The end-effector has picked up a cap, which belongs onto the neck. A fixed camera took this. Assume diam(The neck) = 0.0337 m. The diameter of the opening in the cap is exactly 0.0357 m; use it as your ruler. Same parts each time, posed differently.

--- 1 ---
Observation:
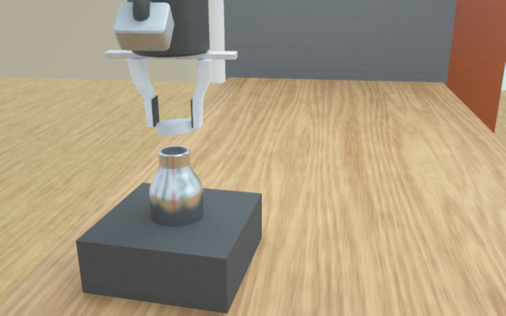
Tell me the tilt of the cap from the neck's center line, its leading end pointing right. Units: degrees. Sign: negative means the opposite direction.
4

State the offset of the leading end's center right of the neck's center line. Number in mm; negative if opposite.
4

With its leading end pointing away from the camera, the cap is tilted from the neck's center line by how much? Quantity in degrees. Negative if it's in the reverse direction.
-8

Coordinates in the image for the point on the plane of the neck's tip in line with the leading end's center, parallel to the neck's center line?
(177, 148)

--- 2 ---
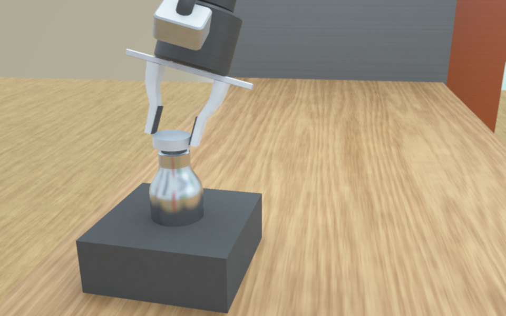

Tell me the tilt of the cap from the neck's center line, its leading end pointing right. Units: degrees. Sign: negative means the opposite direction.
-3

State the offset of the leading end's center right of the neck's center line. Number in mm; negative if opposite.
-2

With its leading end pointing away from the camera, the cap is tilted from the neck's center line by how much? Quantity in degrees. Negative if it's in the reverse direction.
0

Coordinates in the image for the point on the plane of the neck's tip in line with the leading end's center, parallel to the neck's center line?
(172, 152)
